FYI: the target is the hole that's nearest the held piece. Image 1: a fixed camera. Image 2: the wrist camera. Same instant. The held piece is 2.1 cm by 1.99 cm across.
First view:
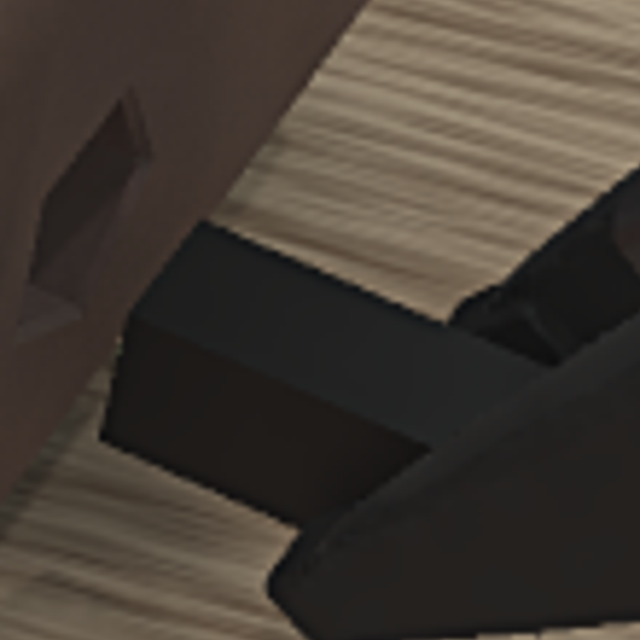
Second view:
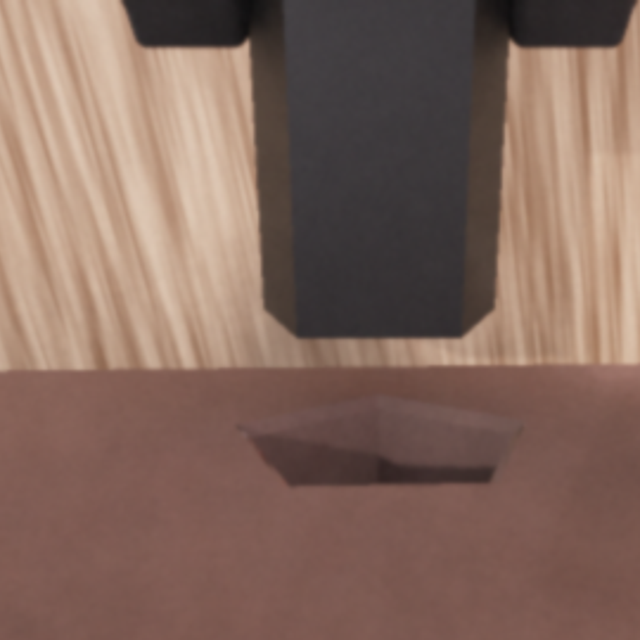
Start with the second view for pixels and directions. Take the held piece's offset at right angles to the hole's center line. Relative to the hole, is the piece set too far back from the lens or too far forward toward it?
Too far back from the lens, 11 mm.
